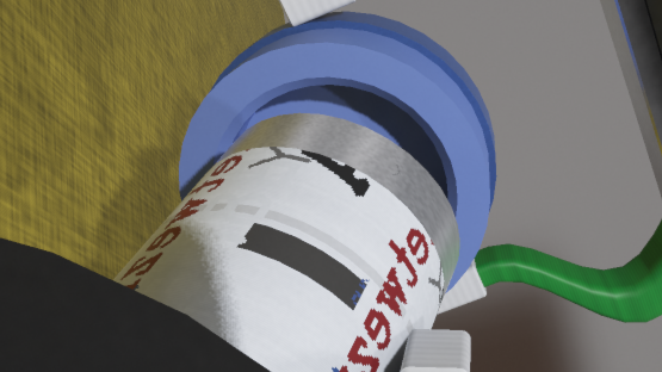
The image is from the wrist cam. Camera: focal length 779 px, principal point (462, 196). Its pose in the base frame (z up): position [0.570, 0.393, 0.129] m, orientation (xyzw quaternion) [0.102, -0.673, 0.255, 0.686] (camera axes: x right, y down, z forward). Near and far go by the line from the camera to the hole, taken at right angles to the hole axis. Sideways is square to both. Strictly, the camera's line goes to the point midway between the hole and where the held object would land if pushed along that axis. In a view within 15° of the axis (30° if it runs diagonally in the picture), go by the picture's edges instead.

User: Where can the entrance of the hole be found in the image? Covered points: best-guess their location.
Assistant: (334, 197)
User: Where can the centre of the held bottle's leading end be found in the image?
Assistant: (343, 213)
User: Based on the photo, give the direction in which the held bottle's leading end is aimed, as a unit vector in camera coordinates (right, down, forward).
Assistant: [0.27, -0.61, 0.74]
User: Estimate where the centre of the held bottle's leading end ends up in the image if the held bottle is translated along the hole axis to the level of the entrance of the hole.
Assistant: (357, 176)
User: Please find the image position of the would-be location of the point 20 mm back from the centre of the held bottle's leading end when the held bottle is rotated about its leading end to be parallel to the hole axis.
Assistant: (321, 267)
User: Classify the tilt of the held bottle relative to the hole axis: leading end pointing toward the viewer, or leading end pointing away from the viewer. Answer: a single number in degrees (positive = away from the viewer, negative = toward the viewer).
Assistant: -20
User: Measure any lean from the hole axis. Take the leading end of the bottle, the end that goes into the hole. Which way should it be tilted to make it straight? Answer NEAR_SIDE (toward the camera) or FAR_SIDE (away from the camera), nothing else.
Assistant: FAR_SIDE
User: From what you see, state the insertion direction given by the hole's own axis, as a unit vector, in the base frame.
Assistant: [-0.61, -0.78, 0.17]
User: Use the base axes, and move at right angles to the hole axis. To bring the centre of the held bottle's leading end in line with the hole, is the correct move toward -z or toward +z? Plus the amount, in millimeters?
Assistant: -z, 5 mm
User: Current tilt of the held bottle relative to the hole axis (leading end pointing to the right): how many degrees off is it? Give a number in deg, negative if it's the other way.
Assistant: 7
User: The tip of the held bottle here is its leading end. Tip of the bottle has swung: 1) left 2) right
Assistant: 2
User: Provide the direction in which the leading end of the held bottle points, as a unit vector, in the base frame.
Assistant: [-0.36, -0.82, 0.44]
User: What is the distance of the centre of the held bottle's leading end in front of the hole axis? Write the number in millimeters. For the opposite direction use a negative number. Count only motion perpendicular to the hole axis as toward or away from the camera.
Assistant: 6
